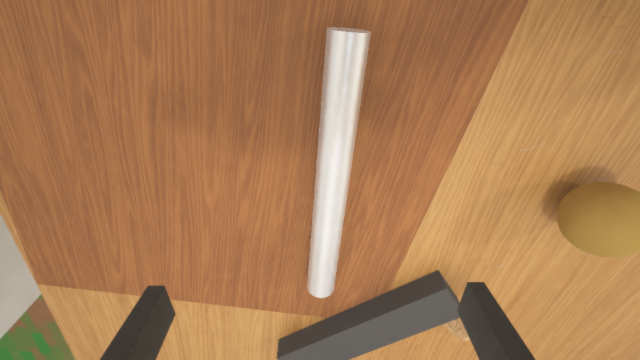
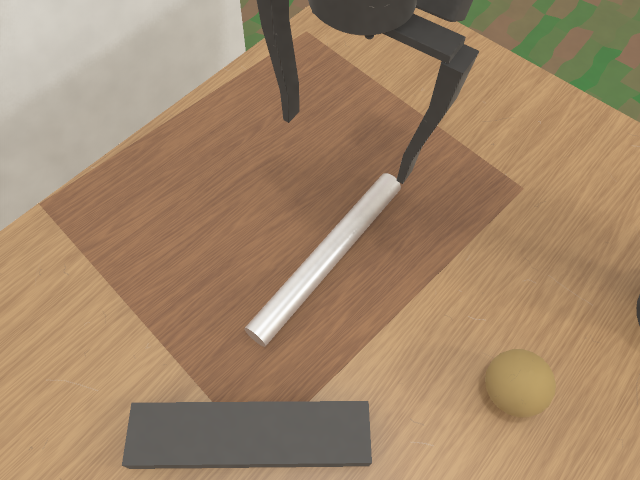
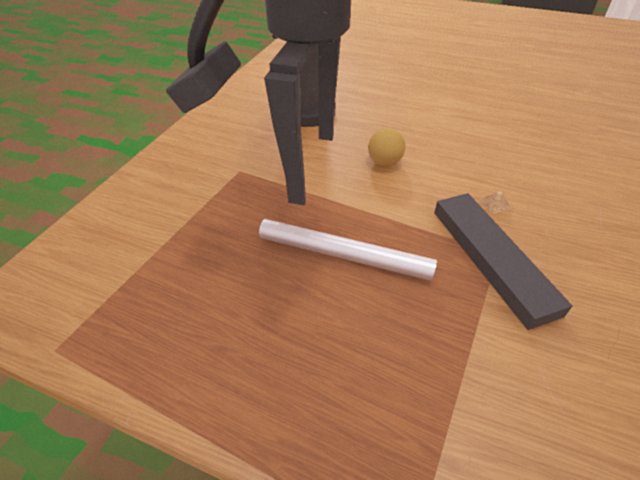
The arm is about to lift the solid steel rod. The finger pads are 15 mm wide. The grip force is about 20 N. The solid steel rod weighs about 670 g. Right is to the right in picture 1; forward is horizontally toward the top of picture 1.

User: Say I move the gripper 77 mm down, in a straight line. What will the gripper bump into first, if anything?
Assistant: Nothing
